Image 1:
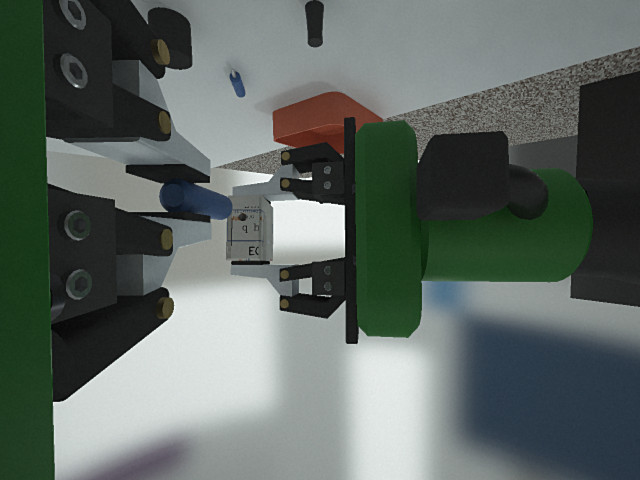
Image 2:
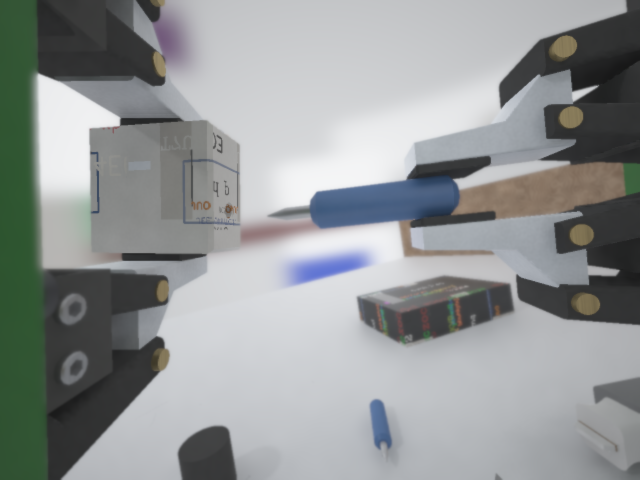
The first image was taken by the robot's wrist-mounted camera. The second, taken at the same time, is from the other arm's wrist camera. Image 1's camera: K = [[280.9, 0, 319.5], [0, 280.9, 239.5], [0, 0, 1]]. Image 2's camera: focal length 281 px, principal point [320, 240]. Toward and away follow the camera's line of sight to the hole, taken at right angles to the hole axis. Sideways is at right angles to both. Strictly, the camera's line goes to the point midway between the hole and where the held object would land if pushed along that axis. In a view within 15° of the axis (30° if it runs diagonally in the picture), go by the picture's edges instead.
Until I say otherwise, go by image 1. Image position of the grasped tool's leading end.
[232, 210]
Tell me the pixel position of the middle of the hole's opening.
[242, 216]
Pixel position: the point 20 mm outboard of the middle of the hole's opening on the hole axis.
[229, 209]
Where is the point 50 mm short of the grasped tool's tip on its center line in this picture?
[175, 195]
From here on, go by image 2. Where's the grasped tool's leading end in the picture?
[267, 216]
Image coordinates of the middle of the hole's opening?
[229, 211]
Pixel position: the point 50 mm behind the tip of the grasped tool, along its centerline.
[450, 195]
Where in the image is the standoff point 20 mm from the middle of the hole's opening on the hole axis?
[297, 210]
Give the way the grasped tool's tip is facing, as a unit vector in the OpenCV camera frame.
[-0.98, 0.10, 0.15]
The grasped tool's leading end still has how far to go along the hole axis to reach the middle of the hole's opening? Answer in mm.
10.7 mm
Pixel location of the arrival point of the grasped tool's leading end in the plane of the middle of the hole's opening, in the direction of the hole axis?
[232, 216]
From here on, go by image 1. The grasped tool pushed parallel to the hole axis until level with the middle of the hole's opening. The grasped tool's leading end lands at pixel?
[239, 214]
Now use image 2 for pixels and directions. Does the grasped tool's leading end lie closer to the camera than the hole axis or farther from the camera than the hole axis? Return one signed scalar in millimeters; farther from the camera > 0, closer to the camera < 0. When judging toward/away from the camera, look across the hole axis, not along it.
1.6
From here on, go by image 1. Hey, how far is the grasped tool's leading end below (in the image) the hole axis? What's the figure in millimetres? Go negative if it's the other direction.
-0.4
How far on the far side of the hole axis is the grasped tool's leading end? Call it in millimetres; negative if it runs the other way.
2.2
